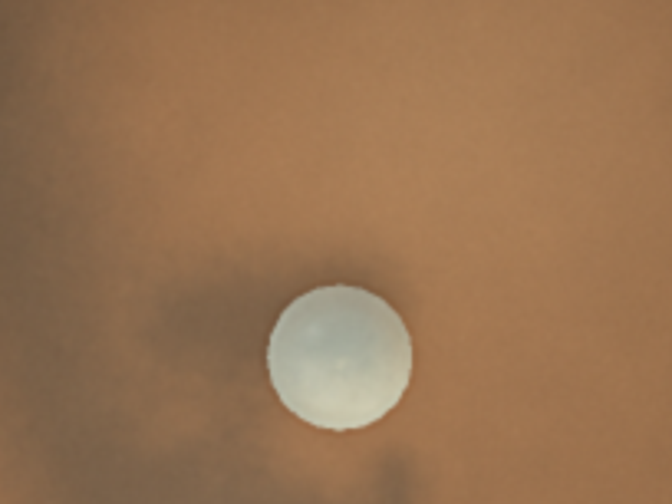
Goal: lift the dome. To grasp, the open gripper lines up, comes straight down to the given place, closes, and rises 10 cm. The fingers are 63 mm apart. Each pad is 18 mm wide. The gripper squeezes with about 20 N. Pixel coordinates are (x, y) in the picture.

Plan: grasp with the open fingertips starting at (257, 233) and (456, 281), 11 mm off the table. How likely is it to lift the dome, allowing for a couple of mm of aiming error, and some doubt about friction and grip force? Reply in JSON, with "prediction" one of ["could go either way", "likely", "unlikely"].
{"prediction": "unlikely"}
